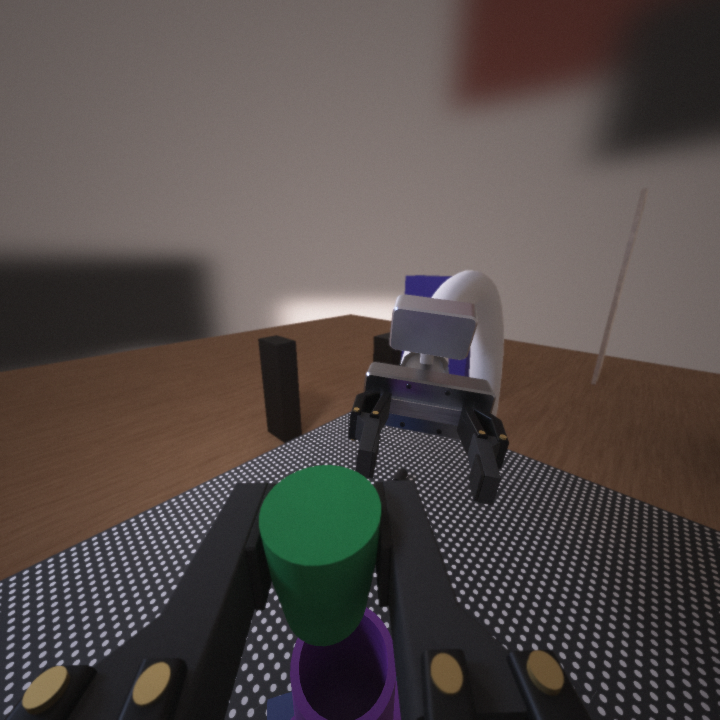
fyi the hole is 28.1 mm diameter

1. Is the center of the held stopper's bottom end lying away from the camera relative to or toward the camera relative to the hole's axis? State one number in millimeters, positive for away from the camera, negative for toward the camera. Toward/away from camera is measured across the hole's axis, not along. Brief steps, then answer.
Lower end at [326, 595], hole at [343, 658]
Gap along the axis ≈ 29.4 mm
Pushed straight in, it lands at [329, 661]
Its miss has a component of 0.7 px toward the camera
Scale that way ≈ 3.94 px/mm
Offset = 0.7 / 3.94 = 0.2 mm
Answer: -0.2

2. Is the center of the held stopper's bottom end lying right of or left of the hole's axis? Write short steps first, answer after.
Lower end at [326, 595], hole at [343, 658]
Gap along the axis ≈ 29.4 mm
Pushed straight in, it lands at [329, 661]
Its miss has a component of 14.7 px left
Scale that way ≈ 3.19 px/mm
Offset = 14.7 / 3.19 = 4.6 mm
Answer: Left

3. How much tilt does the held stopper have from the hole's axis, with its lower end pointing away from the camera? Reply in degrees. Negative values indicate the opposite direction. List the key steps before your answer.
If it were straight, the held stopper would be seen about 34° from end-on
It's seen about 31° from end-on
Its back end leans 34 - 31 = 3° toward the camera, so its lower end points away from the camera
Answer: 3

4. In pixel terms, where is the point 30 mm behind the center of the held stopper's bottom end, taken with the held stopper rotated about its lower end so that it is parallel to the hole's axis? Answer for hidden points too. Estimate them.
[322, 511]
